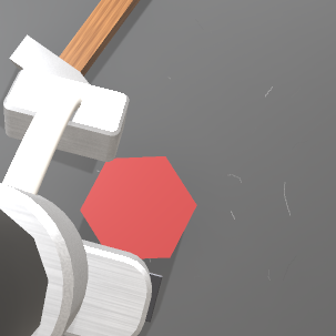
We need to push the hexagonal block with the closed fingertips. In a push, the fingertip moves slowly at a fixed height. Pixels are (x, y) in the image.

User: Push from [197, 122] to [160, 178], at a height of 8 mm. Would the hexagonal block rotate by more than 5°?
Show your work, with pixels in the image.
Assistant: In the image, it goes mostly down.
The center of mass is at [138, 208].
The push's line passes through the center of mass.
Pushing down, through the center of mass, slides it with almost no turn.
Answer: No
